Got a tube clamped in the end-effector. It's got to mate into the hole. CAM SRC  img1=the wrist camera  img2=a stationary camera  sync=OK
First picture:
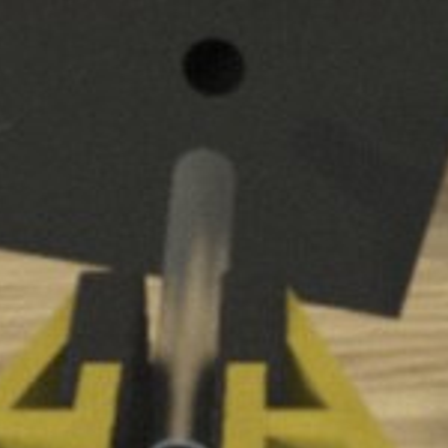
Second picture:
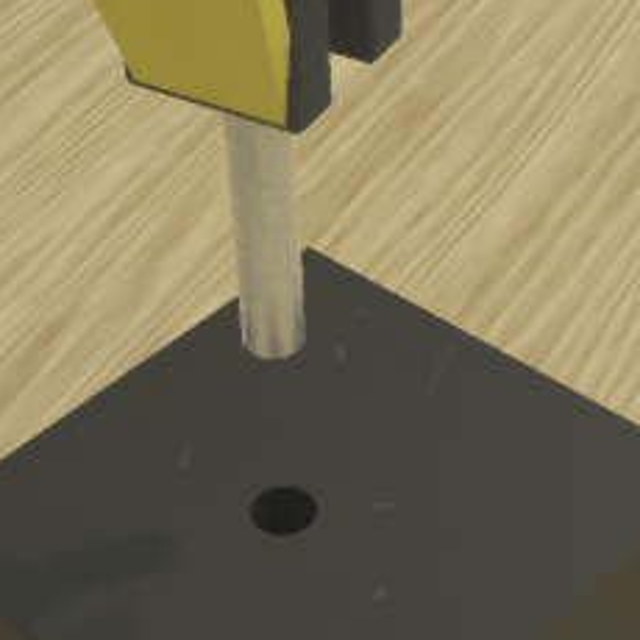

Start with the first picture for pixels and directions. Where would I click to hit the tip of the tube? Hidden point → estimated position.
[204, 176]
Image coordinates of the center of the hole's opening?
[213, 67]
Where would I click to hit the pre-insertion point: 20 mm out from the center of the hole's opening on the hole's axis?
[207, 148]
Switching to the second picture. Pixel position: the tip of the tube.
[273, 337]
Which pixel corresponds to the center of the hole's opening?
[283, 510]
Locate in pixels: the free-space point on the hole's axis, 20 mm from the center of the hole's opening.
[272, 385]
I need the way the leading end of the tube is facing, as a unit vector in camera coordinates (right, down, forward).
[0.04, 0.71, 0.71]
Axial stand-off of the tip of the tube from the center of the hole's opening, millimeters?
27.1 mm
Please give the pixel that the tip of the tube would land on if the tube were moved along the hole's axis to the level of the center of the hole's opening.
[288, 512]
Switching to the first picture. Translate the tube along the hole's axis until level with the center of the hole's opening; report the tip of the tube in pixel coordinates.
[213, 63]
